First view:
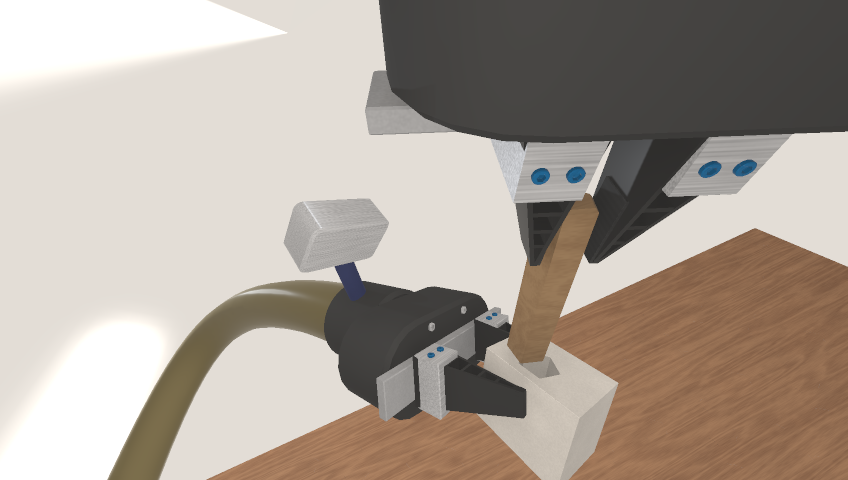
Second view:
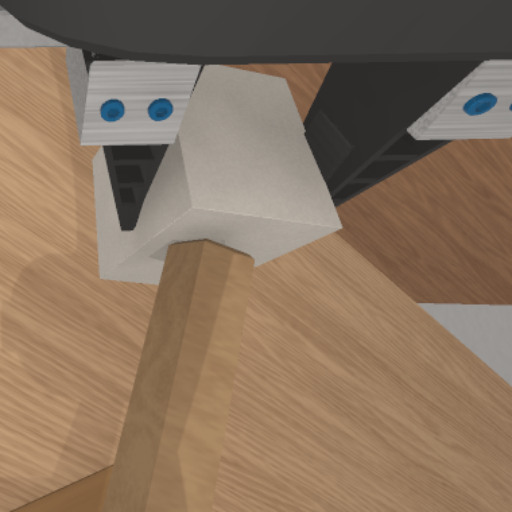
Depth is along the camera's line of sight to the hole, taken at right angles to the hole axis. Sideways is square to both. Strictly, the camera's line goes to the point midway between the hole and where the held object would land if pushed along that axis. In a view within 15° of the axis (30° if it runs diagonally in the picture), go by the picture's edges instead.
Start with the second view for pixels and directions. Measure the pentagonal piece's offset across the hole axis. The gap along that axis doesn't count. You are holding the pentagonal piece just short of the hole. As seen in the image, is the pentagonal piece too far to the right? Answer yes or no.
Yes

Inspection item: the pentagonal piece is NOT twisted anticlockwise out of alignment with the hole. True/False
True

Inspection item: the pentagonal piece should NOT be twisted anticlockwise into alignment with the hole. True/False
False

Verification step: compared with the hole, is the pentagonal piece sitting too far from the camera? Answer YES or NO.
NO

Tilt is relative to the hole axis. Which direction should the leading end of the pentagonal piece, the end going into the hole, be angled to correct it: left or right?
left

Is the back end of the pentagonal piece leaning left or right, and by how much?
Left, 20°

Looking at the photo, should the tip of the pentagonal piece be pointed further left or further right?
It should be pointed further left.
